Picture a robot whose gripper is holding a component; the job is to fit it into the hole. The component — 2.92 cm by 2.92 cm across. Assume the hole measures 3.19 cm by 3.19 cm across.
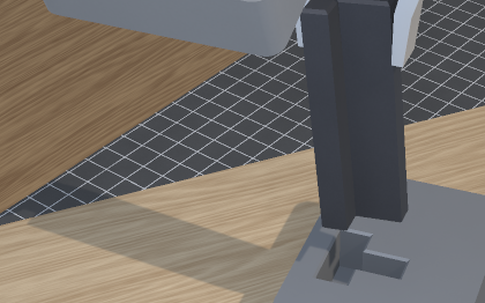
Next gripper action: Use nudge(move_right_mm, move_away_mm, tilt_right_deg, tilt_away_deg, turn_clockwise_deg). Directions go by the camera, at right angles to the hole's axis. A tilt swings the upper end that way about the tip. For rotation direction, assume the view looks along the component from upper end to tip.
nudge(-0.9, -3.0, 6, -3, -2)
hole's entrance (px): (365, 260)
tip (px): (369, 213)
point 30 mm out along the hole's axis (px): (368, 201)
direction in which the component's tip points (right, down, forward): [0.07, 0.79, 0.61]
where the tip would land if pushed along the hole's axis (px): (367, 255)
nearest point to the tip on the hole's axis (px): (367, 218)
